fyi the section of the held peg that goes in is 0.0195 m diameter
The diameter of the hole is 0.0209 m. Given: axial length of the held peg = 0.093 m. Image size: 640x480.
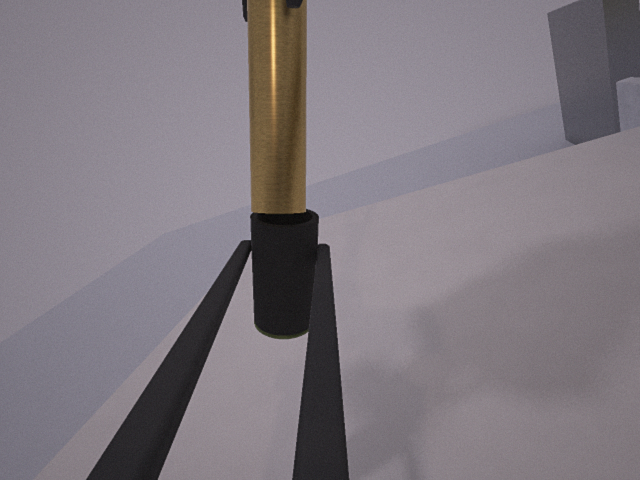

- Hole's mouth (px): (284, 215)
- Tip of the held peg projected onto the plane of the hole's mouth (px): (278, 220)
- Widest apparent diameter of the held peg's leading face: 55 px
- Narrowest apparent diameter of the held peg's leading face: 4 px
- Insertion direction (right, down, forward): [-0.04, 0.93, 0.37]
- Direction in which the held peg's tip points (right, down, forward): [-0.01, 0.99, 0.16]
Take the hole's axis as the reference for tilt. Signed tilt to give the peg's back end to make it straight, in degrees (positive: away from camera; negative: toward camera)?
-13.0°
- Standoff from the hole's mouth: 3 mm
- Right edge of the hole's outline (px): (312, 216)
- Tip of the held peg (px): (278, 211)
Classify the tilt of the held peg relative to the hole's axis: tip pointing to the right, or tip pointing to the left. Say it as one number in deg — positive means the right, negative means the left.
0.2
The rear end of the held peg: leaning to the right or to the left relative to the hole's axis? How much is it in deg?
Left, 0.2°
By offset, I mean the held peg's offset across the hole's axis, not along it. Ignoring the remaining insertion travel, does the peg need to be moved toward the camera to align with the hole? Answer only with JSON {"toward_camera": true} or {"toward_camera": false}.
{"toward_camera": false}
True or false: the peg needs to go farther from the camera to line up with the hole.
True
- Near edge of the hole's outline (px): (285, 225)
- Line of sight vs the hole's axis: 71.9°
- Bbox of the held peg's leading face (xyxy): [251, 209, 306, 213]
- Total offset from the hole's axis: 6 mm
